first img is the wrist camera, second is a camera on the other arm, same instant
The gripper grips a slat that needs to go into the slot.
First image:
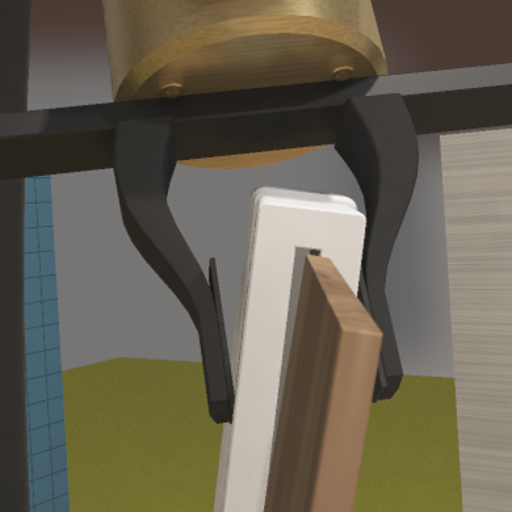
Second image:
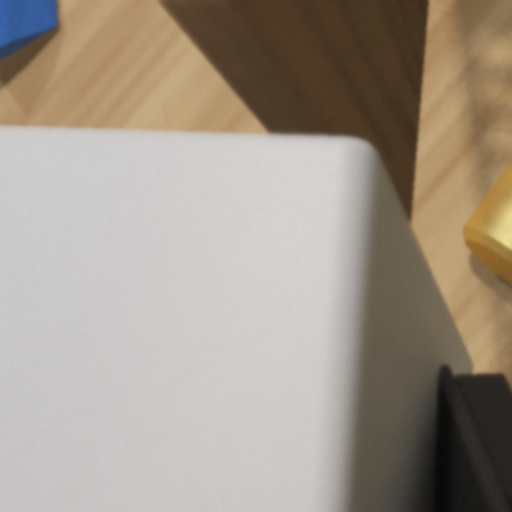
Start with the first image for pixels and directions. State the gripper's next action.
Turn the slat 2.5 degrees counterclockwise, as seen from its tail end. Then slide it straight in.
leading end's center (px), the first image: (289, 427)
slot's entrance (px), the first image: (288, 413)
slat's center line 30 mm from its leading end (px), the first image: (296, 494)
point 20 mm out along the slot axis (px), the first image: (292, 450)
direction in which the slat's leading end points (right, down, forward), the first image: [-0.01, -0.04, 1.00]
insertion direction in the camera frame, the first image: [-0.01, -0.04, 1.00]
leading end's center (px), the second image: (318, 163)
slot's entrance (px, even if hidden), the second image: (307, 285)
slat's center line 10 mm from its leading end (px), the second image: (331, 17)
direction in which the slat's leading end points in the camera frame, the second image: [-0.08, 1.00, -0.05]
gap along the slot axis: 8 mm
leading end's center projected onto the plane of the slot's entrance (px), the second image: (308, 285)
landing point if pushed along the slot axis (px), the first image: (287, 413)
